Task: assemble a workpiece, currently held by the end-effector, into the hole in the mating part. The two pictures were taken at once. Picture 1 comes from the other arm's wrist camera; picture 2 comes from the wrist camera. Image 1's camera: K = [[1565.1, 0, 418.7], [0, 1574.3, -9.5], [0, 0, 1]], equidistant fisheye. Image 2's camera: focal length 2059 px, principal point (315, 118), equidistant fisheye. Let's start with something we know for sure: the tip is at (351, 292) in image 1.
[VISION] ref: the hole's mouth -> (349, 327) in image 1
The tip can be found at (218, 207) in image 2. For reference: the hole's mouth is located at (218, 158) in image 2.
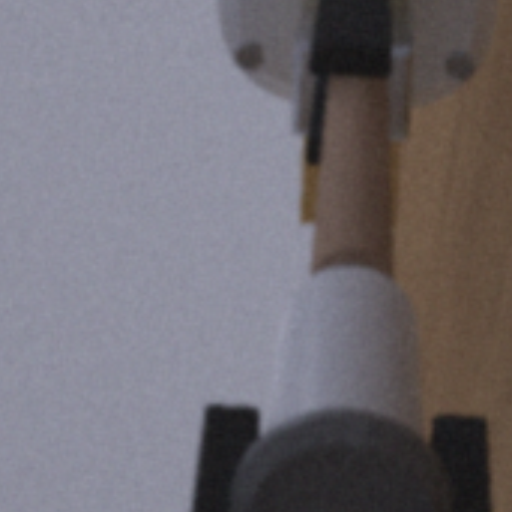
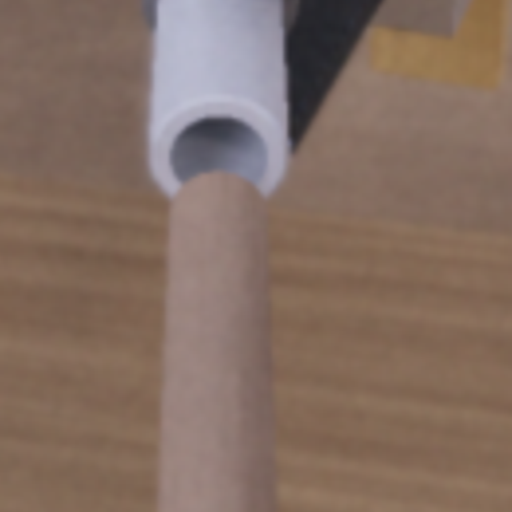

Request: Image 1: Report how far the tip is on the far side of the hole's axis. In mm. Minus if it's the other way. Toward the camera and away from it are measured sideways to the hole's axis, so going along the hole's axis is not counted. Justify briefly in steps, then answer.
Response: Image 1: tip at (351, 292), hole at (349, 327)
Image 2: tip at (218, 207), hole at (218, 158)
Let g be the gap along the axis, d the offset away from image 1's camera, and s the offset to the right in image 1
s ≈ 0.0 mm
In image 1 it looks 2.8 mm out along the axis: 0.41 g - 0.91 d = 2.8
In image 2 it looks 3.5 mm out along the axis: 0.52 g + 0.86 s = 3.5
Solving: g = 6.7 mm, d = 0.0 mm
So: 0.0

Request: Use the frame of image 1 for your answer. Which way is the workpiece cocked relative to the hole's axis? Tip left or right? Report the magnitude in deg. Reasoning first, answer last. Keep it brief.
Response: Tip at (351, 292)
50 mm back along its center line: (357, 111)
If it were straight, that would be at (359, 112)
The difference has a component of 1.5 px left
At about 9.11 px/mm, that's 1.5 / 9.11 = 0.2 mm
Its tail end leans asin(0.2 / 50) = 0° that way
So: 0°
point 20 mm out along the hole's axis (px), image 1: (353, 232)
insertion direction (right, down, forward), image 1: [0.02, 0.21, -0.98]
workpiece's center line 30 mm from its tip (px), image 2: (218, 479)
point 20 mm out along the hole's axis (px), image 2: (218, 316)
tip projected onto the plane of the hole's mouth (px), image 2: (218, 158)
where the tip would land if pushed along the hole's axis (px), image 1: (349, 327)
